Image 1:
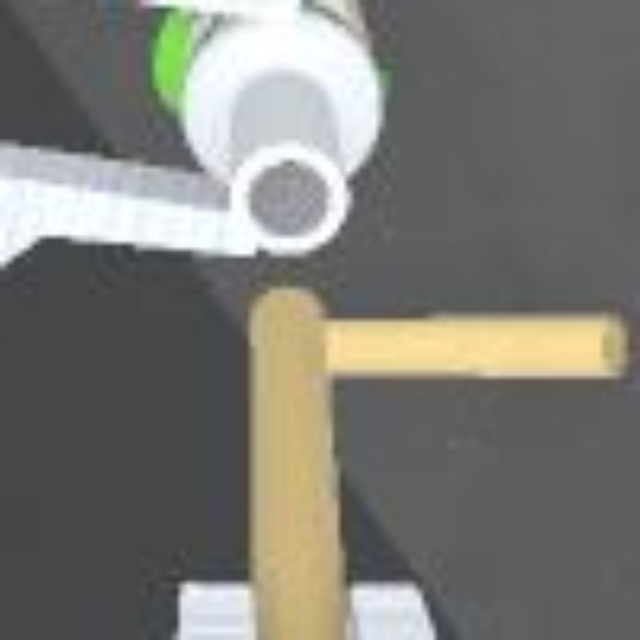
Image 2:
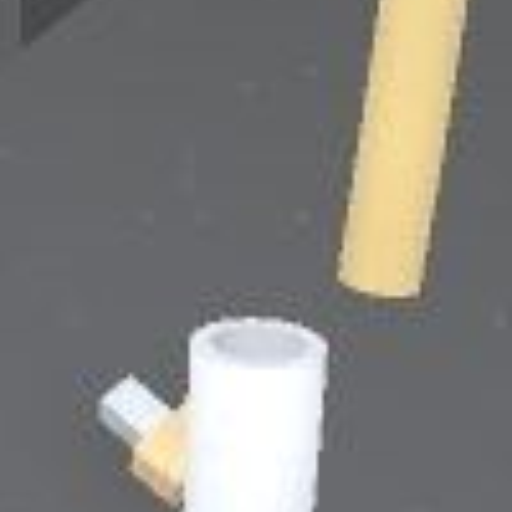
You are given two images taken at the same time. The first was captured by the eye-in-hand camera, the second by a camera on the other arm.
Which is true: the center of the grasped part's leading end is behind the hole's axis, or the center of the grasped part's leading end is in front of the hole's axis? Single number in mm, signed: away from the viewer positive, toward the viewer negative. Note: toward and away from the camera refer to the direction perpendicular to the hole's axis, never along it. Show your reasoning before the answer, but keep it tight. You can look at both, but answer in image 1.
Image 1: leading end at (287, 317), hole at (288, 199)
Image 2: leading end at (378, 282), hole at (258, 342)
Let g be the gap along the axis, d the offset away from image 1's camera, and s the offset to the right in image 1
s ≈ -1.3 mm
In image 1 it looks 15.5 mm out along the axis: 0.38 g + 0.92 d + 0.01 s = 15.5
In image 2 it looks 7.8 mm out along the axis: 0.93 g + 0.13 d + 0.35 s = 7.8
Solving: g = 6.9 mm, d = 14.0 mm
Answer: 14.0
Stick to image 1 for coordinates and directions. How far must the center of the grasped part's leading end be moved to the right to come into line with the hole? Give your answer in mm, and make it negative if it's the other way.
1.3
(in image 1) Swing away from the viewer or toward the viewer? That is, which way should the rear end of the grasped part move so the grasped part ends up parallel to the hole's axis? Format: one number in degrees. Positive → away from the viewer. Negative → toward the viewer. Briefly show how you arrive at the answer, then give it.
If it were straight, the grasped part would be seen about 27° from end-on
It's seen about 31° from end-on
Its rear end leans 31 - 27 = 4° away from the viewer, so its leading end points toward the viewer
Answer: -4
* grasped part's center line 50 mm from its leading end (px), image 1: (297, 558)
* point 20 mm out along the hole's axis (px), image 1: (293, 262)
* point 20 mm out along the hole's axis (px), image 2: (268, 174)
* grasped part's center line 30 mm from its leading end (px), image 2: (419, 26)
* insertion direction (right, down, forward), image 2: [-0.03, 0.96, 0.27]
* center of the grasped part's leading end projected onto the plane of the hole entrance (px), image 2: (373, 338)
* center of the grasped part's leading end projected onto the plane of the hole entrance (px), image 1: (285, 294)
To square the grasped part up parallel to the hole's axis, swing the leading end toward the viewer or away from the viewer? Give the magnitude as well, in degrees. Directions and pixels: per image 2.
away, 1°
